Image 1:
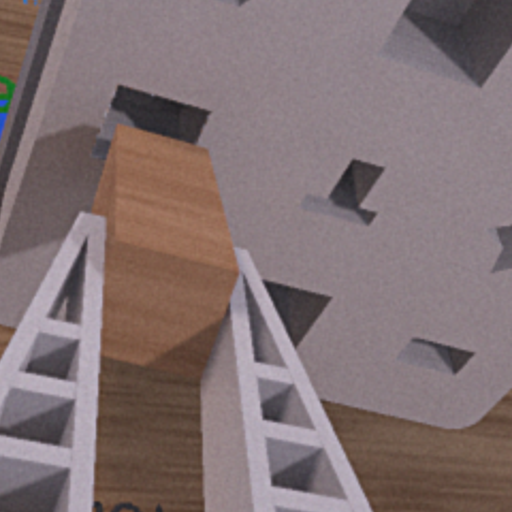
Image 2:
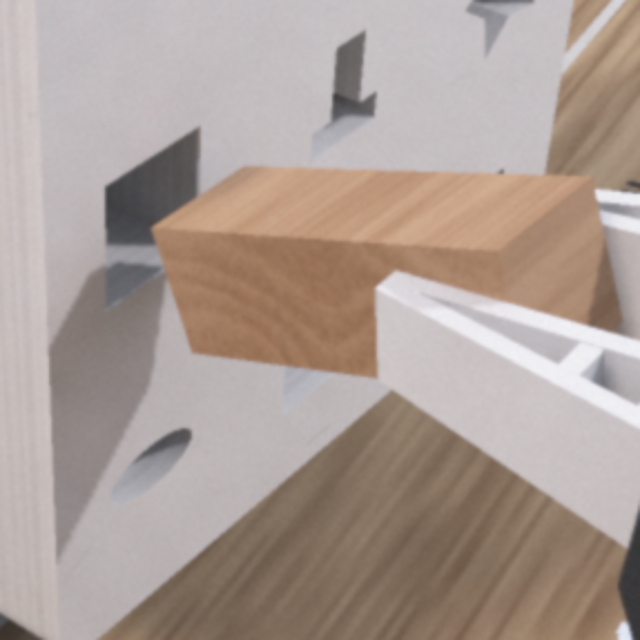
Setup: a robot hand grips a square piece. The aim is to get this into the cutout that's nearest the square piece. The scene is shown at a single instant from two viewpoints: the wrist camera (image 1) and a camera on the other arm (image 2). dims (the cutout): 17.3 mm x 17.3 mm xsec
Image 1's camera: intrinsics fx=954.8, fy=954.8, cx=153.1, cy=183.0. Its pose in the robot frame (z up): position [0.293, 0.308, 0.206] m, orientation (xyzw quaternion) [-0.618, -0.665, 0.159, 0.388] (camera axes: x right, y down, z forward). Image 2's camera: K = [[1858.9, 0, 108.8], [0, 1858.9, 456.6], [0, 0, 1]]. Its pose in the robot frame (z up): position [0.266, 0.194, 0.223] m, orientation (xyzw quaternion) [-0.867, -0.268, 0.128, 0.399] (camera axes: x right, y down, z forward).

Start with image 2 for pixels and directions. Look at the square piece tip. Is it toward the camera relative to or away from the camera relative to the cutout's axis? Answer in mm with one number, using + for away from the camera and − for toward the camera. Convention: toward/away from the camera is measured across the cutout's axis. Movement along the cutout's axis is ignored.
+2.6

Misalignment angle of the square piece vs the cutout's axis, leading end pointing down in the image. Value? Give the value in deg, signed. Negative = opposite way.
+14.0

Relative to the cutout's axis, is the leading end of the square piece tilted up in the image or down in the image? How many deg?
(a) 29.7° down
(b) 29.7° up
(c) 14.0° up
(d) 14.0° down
d

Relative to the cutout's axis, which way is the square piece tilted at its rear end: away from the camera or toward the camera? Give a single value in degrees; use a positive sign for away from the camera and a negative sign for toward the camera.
-16.9

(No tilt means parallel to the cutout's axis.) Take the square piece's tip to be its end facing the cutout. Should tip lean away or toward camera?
toward
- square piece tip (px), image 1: [149, 178]
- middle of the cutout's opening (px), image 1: [149, 134]
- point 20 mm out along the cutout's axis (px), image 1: [145, 210]
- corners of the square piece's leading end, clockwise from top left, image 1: [117, 123], [207, 148], [180, 231], [91, 208]
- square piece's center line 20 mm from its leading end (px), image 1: [152, 223]
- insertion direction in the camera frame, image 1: [0.03, -0.68, 0.74]
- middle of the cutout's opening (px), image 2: [153, 218]
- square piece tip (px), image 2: [217, 259]
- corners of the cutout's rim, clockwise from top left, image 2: [106, 187], [199, 128], [196, 247], [107, 309]
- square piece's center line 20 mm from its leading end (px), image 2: [343, 269]
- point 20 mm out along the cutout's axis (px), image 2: [286, 279]
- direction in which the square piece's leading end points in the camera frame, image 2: [-0.66, -0.14, 0.74]
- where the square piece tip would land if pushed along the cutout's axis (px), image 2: [159, 232]
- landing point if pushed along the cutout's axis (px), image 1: [151, 145]

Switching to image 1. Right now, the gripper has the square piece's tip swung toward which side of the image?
Left

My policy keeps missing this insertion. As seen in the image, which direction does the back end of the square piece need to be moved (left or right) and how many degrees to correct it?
Left, 2.6 degrees
